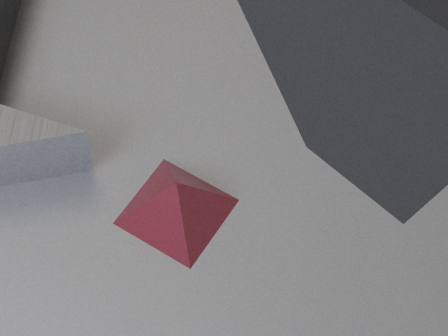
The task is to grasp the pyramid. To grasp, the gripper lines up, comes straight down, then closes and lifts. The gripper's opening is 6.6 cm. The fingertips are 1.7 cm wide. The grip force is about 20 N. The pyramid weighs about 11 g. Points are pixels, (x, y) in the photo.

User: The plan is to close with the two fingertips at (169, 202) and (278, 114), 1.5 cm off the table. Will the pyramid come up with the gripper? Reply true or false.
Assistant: false
